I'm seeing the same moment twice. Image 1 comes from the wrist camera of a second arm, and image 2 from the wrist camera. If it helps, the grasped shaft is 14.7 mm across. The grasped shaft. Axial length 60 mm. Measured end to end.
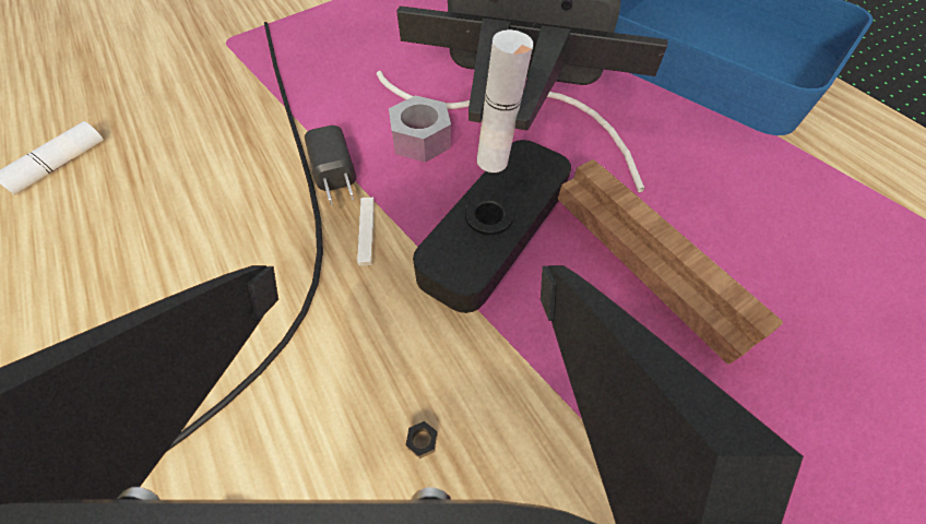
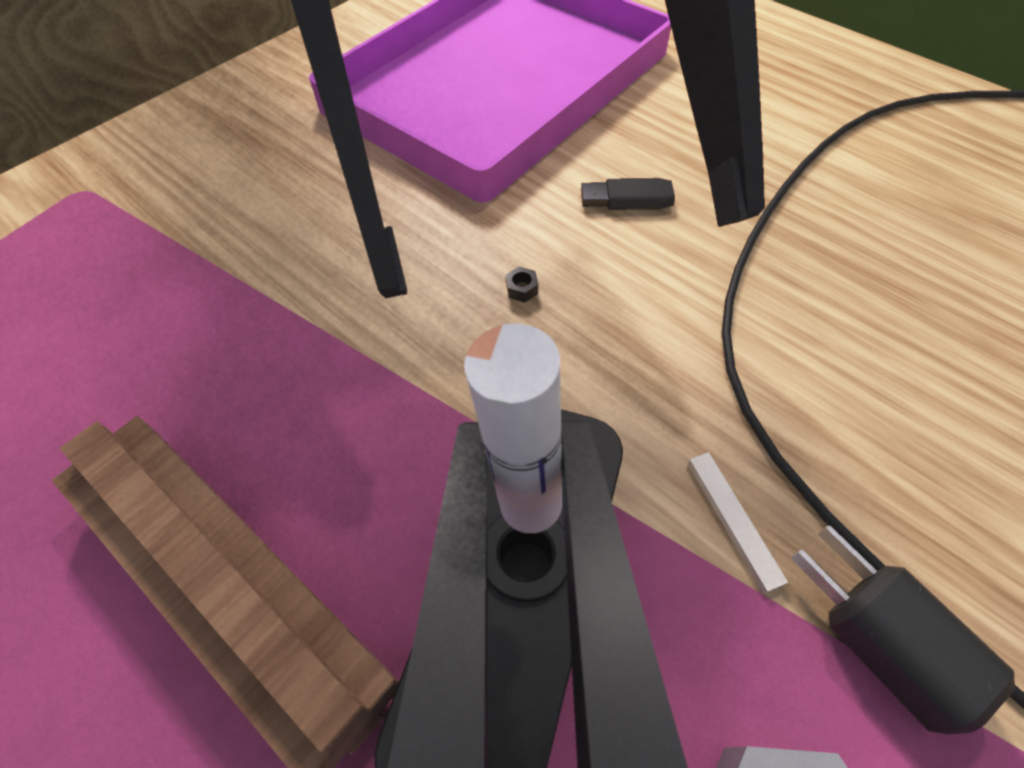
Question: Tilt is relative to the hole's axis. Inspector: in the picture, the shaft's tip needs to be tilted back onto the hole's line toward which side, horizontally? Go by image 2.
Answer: Left

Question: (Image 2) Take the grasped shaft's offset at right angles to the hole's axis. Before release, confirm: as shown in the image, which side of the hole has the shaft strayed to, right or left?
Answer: Right

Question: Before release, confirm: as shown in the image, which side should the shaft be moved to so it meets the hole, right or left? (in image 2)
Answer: Left

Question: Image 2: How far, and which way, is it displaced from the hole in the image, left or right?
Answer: 1 mm right
